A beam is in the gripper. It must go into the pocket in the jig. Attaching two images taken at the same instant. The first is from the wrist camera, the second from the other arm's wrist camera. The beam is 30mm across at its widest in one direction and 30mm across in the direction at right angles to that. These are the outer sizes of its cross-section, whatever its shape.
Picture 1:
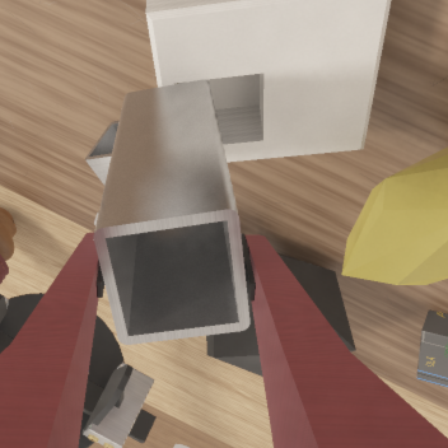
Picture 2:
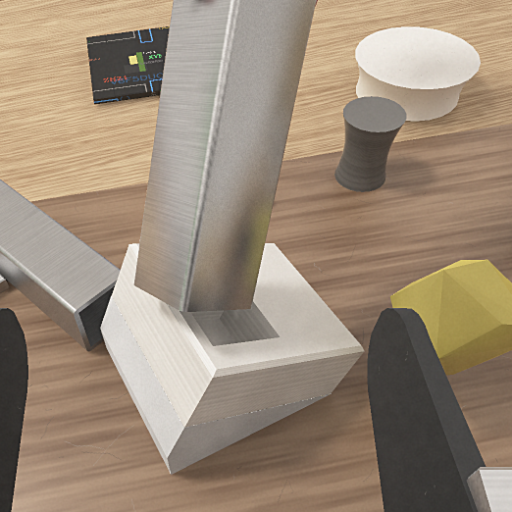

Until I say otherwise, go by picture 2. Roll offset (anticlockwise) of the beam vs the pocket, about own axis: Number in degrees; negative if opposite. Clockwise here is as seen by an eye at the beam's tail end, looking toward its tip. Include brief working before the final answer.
Across its tip, its midline runs from (155, 297) to (225, 295)
Matched to the pocket, that would run from (154, 296) to (226, 295)
So it's rolled about 2° anticlockwise
Answer: 2
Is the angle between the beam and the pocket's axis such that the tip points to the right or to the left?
right
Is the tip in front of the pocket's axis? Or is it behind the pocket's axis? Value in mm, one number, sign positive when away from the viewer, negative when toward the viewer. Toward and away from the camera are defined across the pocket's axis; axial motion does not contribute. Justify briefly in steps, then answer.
Picture 2: tip at (192, 296), pocket at (226, 311)
Picture 1: tip at (172, 128), pocket at (220, 113)
Let g be the gap along the axis, d the offset away from picture 2's camera, and s the offset to the right in picture 2
s ≈ -13.2 mm
In picture 2 it looks -0.9 mm out along the axis: 0.82 g + 0.57 d + 0.02 s = -0.9
In picture 1 it looks 3.5 mm out along the axis: 0.66 g - 0.52 d + 0.54 s = 3.5
Solving: g = 7.1 mm, d = -11.4 mm
Answer: -11.4
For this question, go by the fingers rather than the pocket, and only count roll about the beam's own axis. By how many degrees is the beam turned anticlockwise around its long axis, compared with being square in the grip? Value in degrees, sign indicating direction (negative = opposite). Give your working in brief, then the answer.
Across its tip, its midline runs from (155, 297) to (225, 295)
Square in the fingers, that would run from (151, 294) to (230, 297)
So it's rolled about 10° anticlockwise
Answer: 10
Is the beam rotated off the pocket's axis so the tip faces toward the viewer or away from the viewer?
toward
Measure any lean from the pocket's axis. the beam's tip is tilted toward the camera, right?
yes
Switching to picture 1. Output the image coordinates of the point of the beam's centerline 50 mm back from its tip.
(173, 181)
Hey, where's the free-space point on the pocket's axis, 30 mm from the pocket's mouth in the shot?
(224, 174)
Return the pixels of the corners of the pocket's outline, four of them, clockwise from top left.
(173, 83), (263, 73), (263, 140), (182, 148)
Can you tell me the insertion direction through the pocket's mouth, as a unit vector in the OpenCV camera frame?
[0.03, -0.84, 0.54]
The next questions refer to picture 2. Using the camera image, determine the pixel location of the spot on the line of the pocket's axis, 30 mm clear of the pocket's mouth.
(262, 245)
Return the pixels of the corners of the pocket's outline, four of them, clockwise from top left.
(173, 285), (238, 282), (280, 337), (212, 346)
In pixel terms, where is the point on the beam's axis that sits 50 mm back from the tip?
(219, 141)
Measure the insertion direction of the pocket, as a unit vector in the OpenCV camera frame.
[-0.35, 0.70, 0.63]
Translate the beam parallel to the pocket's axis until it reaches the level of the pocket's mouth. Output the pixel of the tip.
(185, 311)
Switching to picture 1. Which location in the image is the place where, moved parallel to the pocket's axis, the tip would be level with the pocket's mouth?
(172, 114)
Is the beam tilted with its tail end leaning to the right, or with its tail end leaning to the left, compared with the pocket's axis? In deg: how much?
right, 2 degrees
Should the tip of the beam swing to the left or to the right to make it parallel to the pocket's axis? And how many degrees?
right, 2 degrees
